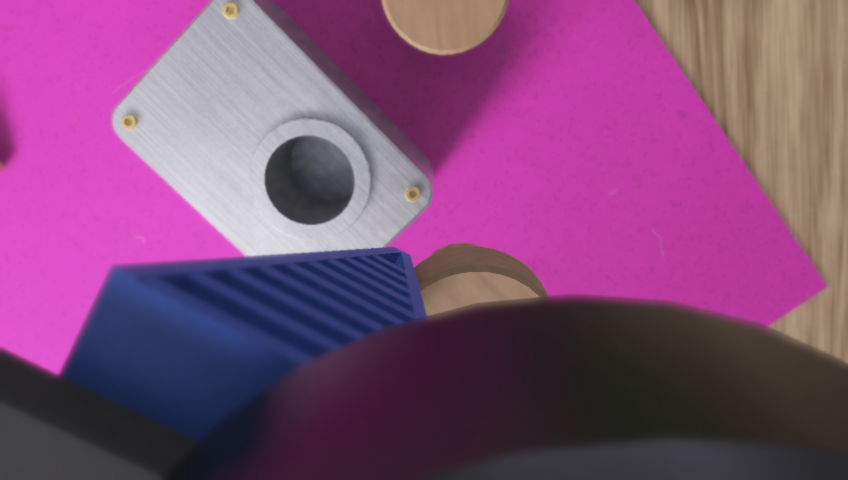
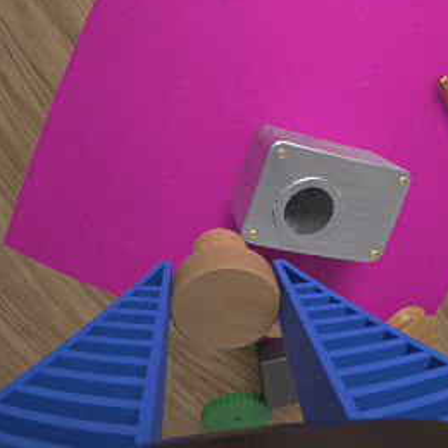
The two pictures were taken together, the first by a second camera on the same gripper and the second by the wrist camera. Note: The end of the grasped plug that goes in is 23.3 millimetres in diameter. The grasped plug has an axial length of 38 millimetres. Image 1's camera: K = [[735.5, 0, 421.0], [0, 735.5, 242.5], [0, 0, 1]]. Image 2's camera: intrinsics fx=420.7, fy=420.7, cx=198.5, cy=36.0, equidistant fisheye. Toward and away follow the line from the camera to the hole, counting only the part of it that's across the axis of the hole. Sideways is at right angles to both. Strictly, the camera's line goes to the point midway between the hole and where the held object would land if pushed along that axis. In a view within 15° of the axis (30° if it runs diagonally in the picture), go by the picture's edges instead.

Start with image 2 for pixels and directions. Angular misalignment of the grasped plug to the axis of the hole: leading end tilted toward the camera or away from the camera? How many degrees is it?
Away, 1°
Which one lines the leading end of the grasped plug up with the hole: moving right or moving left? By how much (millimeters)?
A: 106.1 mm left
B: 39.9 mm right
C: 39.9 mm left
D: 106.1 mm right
B
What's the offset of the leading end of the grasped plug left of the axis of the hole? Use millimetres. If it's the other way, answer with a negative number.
+39.9
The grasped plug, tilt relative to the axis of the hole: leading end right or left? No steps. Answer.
Right
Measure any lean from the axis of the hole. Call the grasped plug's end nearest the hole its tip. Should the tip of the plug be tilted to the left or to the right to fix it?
The tip should be tilted to the left.
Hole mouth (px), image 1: (309, 180)
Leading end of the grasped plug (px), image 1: (461, 285)
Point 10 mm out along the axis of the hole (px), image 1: (302, 187)
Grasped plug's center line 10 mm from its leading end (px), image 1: (464, 300)
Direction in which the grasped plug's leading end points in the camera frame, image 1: [-0.02, -0.26, 0.97]
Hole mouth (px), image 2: (309, 211)
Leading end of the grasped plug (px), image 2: (219, 252)
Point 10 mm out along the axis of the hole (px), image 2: (316, 220)
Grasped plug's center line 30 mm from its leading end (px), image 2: (224, 296)
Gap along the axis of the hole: 29.7 mm
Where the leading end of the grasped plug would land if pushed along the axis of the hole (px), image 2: (212, 220)
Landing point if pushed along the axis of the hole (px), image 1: (457, 253)
